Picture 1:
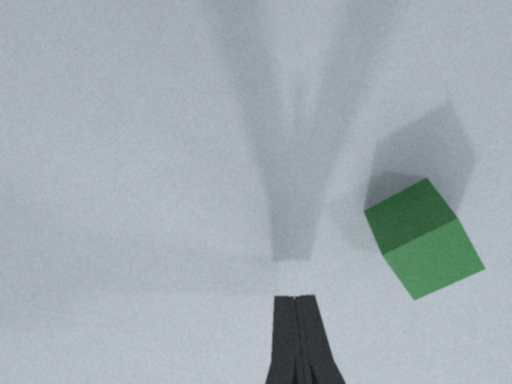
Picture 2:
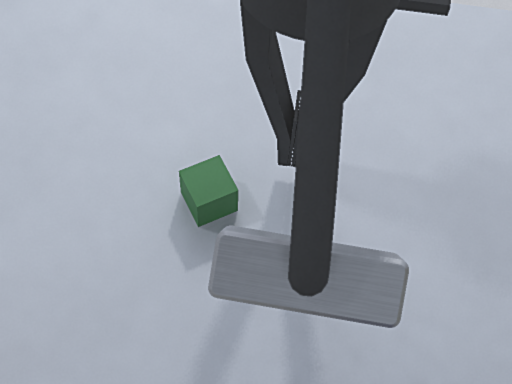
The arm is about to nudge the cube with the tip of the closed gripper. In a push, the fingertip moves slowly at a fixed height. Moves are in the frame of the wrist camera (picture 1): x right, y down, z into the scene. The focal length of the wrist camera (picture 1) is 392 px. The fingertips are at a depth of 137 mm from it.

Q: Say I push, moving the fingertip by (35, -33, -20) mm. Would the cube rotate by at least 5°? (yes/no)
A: yes

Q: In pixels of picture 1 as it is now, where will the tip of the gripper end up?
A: (417, 224)

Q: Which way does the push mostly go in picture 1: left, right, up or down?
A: right

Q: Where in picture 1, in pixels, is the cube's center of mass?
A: (420, 238)
